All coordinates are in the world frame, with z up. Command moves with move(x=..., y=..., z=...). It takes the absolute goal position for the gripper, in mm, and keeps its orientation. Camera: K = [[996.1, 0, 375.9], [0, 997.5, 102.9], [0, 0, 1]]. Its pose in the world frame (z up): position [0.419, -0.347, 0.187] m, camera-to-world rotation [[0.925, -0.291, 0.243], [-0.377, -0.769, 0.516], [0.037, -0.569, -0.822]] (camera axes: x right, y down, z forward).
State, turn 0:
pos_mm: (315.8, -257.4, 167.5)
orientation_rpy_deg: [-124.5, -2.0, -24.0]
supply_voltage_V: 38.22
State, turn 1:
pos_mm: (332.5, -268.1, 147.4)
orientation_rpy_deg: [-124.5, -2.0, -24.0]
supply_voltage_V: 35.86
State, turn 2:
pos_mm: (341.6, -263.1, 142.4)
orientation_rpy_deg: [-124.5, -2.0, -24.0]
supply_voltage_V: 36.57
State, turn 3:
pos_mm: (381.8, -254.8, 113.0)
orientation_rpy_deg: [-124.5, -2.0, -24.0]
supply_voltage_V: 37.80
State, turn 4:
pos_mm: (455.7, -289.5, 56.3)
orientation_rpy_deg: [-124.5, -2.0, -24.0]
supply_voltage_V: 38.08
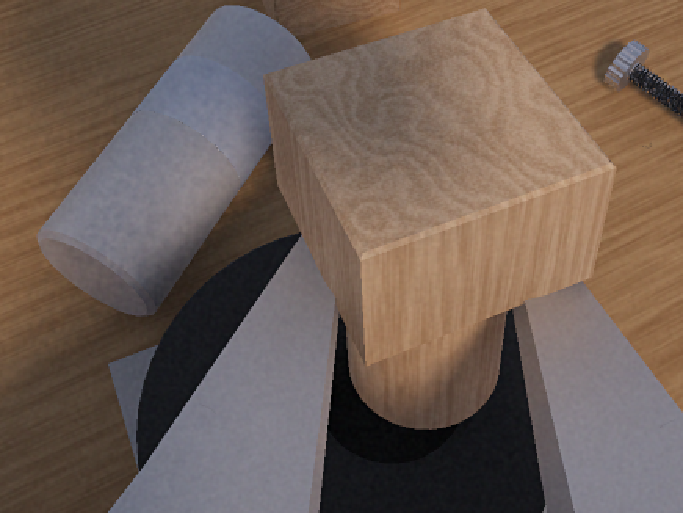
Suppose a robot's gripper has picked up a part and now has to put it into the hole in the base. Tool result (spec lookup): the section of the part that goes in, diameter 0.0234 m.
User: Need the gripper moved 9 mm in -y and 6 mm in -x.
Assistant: move(x=449.7, y=-298.5, z=56.3)
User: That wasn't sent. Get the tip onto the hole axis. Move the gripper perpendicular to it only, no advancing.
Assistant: move(x=451.2, y=-287.6, z=56.1)
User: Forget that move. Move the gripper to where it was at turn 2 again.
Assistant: move(x=341.6, y=-263.1, z=142.4)
